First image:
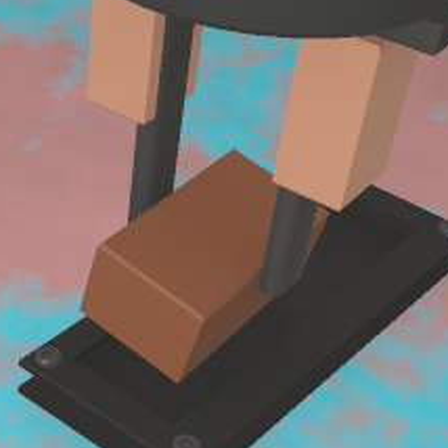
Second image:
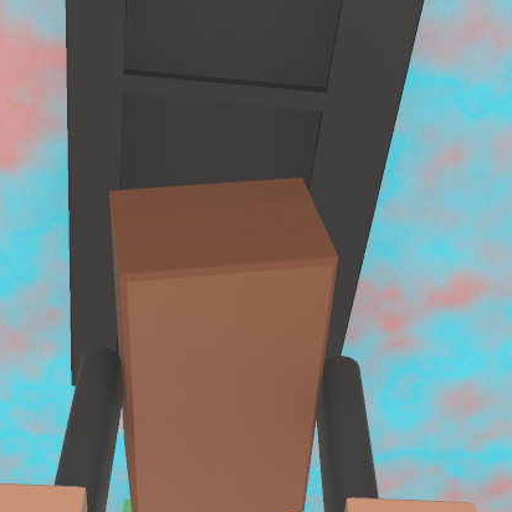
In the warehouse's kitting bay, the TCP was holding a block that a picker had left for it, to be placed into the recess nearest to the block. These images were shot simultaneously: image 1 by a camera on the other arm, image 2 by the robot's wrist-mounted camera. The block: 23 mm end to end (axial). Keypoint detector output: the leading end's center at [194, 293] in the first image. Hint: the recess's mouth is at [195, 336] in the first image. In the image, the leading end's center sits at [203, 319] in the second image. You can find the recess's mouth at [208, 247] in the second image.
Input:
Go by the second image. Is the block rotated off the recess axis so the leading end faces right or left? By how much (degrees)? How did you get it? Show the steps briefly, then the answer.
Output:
Leading end at [203, 319]
20 mm back along its center line: [222, 398]
If it were straight, that would be at [198, 398]
The difference has a component of 23.6 px right
At about 6.16 px/mm, that's 23.6 / 6.16 = 3.8 mm
Its tail end leans asin(3.8 / 20) = 11° that way, so its leading end points left
=> left, 11 deg
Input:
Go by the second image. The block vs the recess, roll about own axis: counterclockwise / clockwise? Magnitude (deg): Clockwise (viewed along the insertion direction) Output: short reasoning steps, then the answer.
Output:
Across its leading end, its midline runs from [121, 326] to [283, 311]
Matched to the recess, that would run from [121, 322] to [282, 315]
So it's rolled about 4° counterclockwise
=> counterclockwise, 4 deg
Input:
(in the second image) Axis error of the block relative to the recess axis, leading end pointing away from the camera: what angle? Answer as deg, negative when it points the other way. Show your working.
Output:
Leading end at [203, 319]
20 mm back along its center line: [222, 398]
If it were straight, that would be at [198, 398]
The difference has a component of 0.3 px away from the camera
At about 4.38 px/mm, that's 0.3 / 4.38 = 0.1 mm
Its tail end leans asin(0.1 / 20) = 0° that way
=> 0
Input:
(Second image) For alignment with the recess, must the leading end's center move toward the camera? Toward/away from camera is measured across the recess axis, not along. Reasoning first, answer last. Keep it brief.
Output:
The second image: leading end at [203, 319], recess at [208, 247]
The first image: leading end at [194, 293], recess at [195, 336]
Let g be the gap along the axis, d the offset away from the second image's camera, and s the offset to the right in the second image
s ≈ -0.1 mm
In the second image it looks 13.0 mm out along the axis: 0.58 g + 0.81 d = 13.0
In the first image it looks 11.1 mm out along the axis: 0.77 g - 0.55 d - 0.32 s = 11.1
Solving: g = 17.1 mm, d = 3.8 mm
=> yes
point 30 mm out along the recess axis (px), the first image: [209, 245]
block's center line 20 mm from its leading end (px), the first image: [216, 236]
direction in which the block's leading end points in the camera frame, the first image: [-0.21, 0.60, 0.77]
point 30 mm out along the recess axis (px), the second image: [202, 351]
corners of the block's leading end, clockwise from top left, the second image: [114, 192], [295, 179], [273, 418], [127, 434]
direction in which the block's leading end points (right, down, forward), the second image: [-0.15, -0.61, 0.78]
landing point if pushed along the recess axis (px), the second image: [206, 263]
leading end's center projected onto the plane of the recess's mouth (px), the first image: [186, 343]
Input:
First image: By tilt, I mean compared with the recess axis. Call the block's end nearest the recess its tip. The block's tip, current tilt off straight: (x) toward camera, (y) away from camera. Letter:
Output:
y
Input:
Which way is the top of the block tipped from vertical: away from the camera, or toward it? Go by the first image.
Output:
toward
